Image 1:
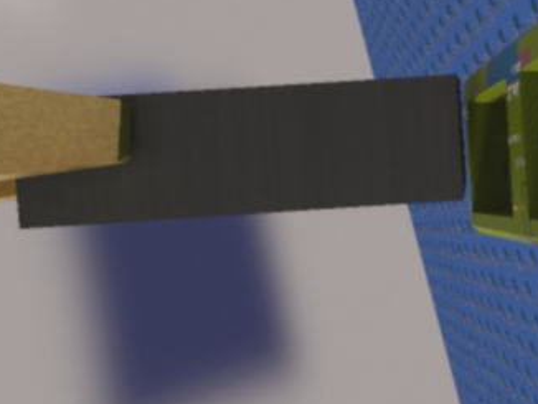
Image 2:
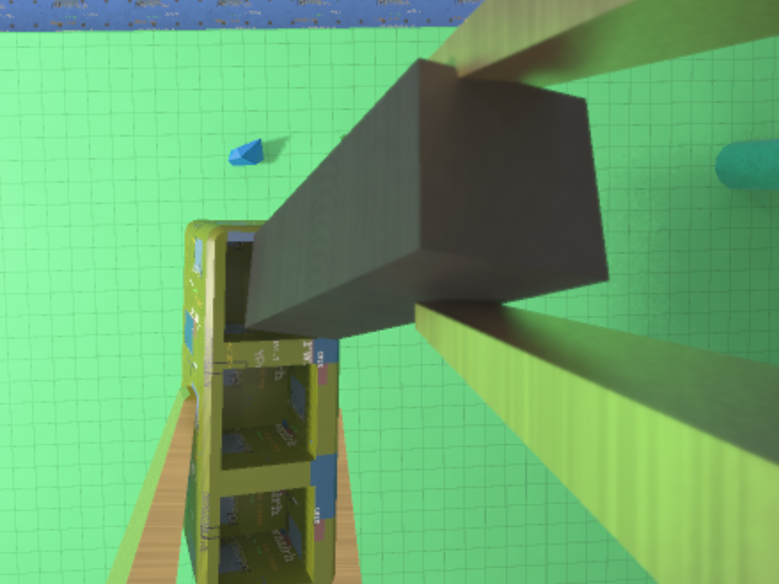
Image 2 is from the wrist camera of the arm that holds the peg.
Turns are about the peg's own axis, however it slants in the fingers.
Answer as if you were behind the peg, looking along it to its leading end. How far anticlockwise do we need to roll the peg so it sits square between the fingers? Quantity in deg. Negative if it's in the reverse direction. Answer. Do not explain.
10
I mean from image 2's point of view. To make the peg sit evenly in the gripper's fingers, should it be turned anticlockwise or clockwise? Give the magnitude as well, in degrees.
anticlockwise, 10°
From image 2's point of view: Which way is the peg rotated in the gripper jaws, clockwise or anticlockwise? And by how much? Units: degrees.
clockwise, 10°
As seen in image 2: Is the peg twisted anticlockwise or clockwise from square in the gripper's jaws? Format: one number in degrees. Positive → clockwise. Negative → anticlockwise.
10
